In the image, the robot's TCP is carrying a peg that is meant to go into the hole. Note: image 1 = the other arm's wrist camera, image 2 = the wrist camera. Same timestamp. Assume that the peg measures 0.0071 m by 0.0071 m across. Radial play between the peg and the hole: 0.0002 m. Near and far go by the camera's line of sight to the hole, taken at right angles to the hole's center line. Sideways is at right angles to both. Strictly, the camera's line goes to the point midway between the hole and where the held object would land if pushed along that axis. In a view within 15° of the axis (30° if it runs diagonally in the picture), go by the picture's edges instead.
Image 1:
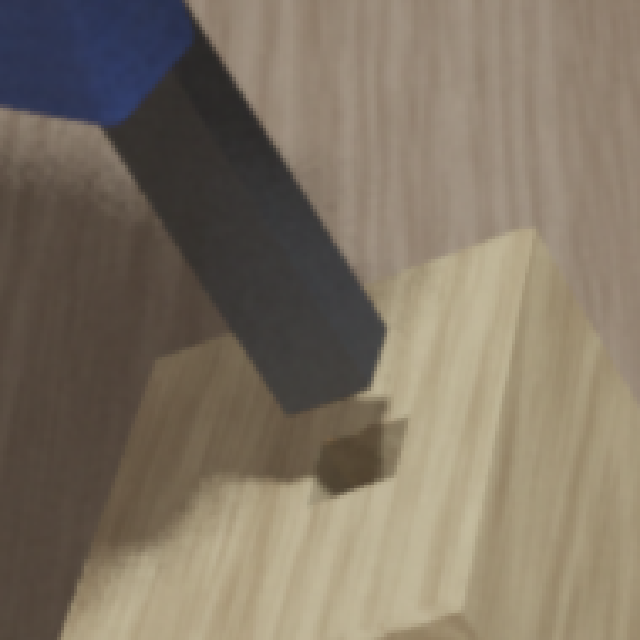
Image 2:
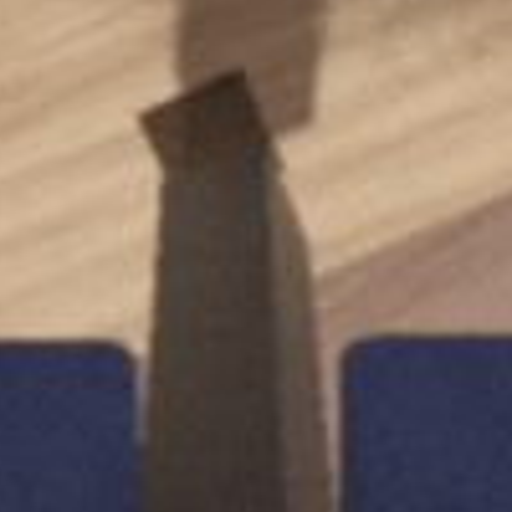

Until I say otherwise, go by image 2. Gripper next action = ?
Roll the peg 2 degrees counterclockwise, as seen from its rear end. Shift the peg 1.5 mm left and 1.7 mm towards the camera. Then slide it straight in.
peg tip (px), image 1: [340, 376]
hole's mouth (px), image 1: [357, 459]
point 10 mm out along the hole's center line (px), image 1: [292, 358]
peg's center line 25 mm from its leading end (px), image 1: [171, 109]
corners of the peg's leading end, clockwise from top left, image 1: [308, 360], [391, 332], [373, 392], [288, 420]
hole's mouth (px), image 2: [210, 142]
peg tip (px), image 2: [234, 209]
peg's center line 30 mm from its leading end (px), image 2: [238, 457]
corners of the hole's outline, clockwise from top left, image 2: [135, 114], [238, 68], [286, 169], [182, 215]
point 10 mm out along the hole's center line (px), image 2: [210, 203]
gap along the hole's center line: 6.8 mm
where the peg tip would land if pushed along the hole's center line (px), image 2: [233, 167]
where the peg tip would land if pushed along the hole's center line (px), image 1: [384, 445]
